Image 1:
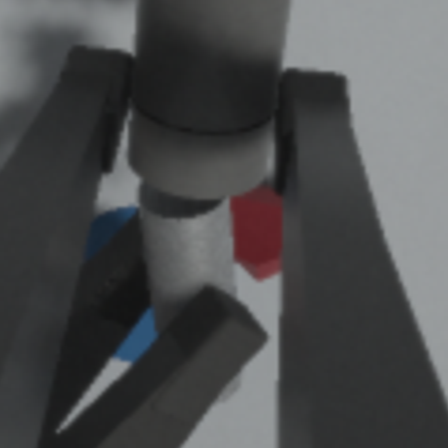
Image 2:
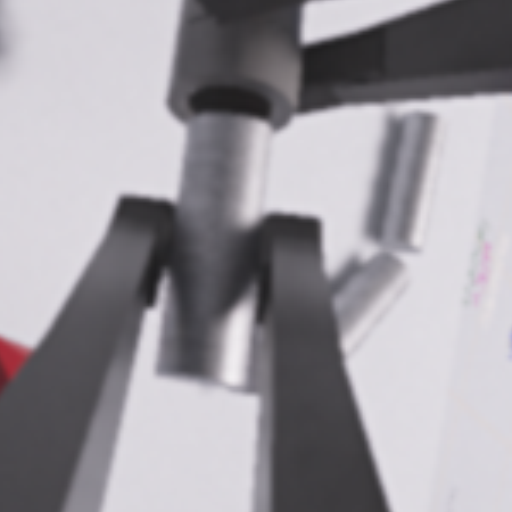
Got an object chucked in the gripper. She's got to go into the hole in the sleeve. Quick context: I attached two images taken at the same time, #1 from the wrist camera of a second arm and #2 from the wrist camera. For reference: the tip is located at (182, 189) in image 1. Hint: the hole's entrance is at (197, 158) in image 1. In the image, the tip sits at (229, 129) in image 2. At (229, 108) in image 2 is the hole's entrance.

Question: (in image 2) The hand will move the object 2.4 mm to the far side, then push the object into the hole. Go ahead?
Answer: No. Swing the object's tail end 10° to the near side, pivoting on its tip. Then make that move, and guide it straight in.
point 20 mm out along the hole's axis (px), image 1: (187, 257)
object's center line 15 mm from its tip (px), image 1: (189, 259)
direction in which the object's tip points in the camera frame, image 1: [-0.13, -0.83, -0.54]
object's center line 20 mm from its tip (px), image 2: (215, 242)
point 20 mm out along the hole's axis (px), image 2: (215, 212)
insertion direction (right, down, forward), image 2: [0.15, -0.92, 0.37]
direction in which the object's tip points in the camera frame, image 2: [0.13, -0.97, 0.20]
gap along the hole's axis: 5.3 mm
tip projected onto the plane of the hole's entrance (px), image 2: (232, 102)
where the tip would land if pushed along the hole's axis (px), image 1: (185, 162)
